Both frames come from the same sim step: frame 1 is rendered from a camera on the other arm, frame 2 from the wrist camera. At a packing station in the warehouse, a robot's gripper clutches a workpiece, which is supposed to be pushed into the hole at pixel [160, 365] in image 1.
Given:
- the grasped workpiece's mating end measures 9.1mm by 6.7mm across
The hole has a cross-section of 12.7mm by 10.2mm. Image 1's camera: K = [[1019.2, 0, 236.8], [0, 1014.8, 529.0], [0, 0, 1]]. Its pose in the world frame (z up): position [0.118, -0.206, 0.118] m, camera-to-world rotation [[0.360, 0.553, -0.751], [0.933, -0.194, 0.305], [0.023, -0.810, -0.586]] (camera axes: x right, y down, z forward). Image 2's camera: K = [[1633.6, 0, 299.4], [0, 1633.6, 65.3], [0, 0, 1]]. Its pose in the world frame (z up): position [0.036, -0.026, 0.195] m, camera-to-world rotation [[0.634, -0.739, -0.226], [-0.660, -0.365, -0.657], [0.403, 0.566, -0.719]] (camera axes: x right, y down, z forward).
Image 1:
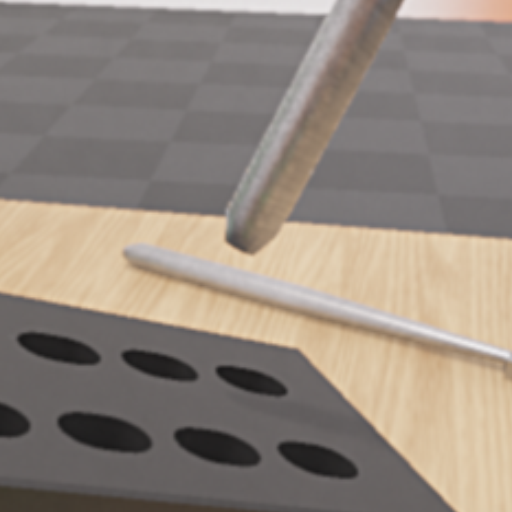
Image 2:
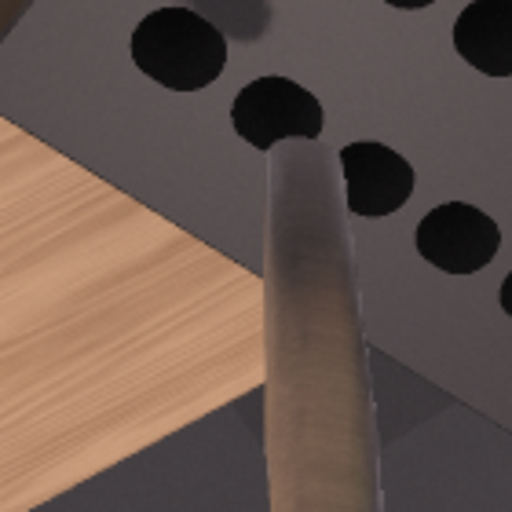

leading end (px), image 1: (238, 248)
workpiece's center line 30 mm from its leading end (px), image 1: (346, 45)
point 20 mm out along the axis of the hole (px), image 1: (199, 241)
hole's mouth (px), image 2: (277, 116)
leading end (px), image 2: (301, 153)
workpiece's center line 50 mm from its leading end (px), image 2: (316, 367)
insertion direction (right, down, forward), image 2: [-0.17, -0.42, 0.89]
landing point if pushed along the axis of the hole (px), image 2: (273, 75)
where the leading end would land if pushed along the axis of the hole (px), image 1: (194, 381)
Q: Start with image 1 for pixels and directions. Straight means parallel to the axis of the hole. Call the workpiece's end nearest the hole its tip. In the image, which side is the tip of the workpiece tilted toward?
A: Left
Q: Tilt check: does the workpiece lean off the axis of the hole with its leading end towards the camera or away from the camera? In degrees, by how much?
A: towards, 5°
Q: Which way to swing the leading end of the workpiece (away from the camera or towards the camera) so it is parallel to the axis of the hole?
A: away
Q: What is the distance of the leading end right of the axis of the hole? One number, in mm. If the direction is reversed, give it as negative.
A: +5.6
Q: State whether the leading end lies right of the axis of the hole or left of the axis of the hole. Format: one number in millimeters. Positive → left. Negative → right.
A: -5.6
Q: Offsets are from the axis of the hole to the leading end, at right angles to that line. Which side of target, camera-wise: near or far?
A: Near.
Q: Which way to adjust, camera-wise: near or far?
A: Far.
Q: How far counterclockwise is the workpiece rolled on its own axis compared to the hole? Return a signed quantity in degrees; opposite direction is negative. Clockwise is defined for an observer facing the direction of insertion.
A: +28
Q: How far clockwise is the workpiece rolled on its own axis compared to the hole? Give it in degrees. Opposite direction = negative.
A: -28
